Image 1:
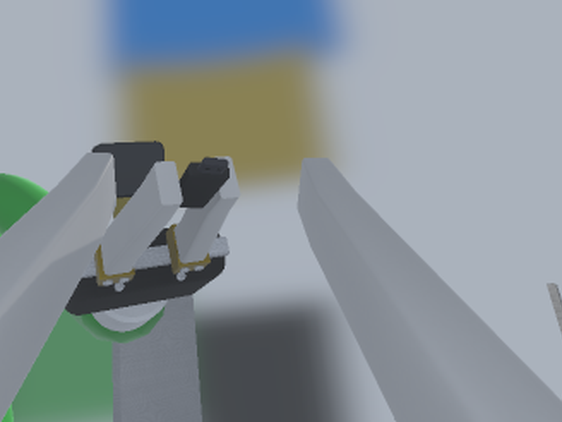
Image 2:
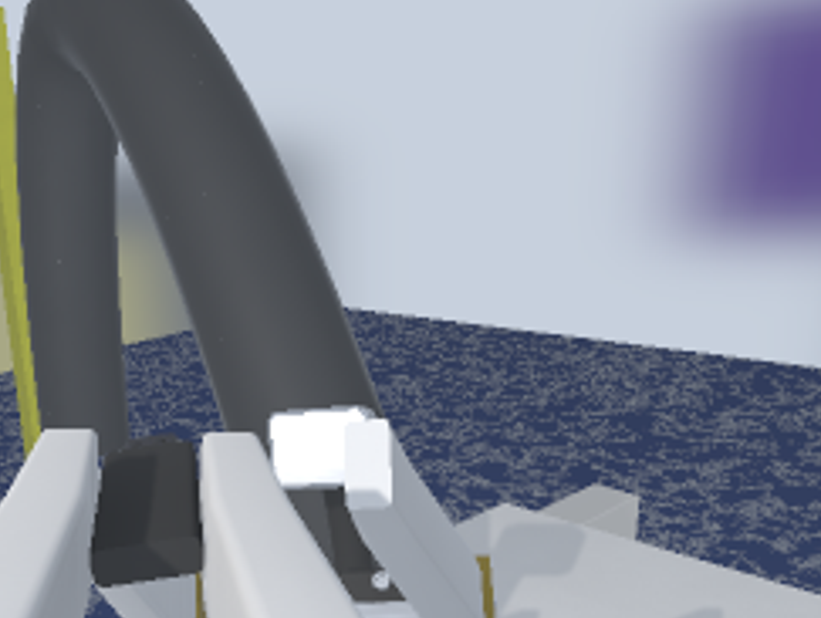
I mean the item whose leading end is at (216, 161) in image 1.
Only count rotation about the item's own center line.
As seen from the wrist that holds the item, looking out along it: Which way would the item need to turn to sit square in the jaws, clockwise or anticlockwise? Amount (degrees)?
Clockwise, 11°
